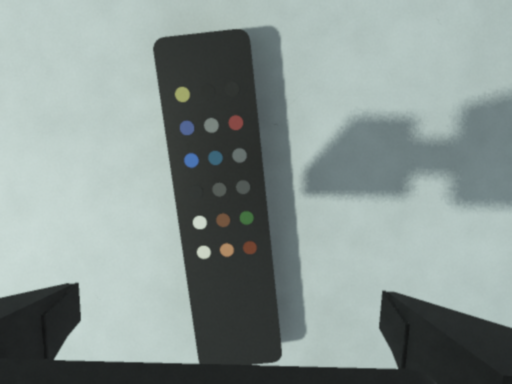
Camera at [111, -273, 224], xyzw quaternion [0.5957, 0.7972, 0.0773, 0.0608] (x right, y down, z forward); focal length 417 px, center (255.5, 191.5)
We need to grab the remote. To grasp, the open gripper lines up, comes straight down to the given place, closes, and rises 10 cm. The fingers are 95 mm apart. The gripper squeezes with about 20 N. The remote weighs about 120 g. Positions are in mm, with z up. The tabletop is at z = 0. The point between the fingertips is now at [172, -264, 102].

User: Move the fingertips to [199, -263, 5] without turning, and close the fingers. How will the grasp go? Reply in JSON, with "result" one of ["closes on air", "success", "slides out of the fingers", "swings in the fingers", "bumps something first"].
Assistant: {"result": "success"}

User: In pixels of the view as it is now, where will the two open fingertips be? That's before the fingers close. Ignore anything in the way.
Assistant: [144, 266] and [314, 270]

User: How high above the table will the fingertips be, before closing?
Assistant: 5 mm

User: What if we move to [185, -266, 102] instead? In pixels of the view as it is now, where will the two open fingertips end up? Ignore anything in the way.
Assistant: [65, 335] and [359, 343]

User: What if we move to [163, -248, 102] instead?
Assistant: [135, 289] and [437, 297]

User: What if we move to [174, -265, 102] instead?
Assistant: [75, 307] and [373, 315]

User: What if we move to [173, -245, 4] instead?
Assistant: [188, 231] and [361, 236]

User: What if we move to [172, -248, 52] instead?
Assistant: [162, 259] and [381, 265]

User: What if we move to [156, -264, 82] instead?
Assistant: [112, 237] and [379, 244]
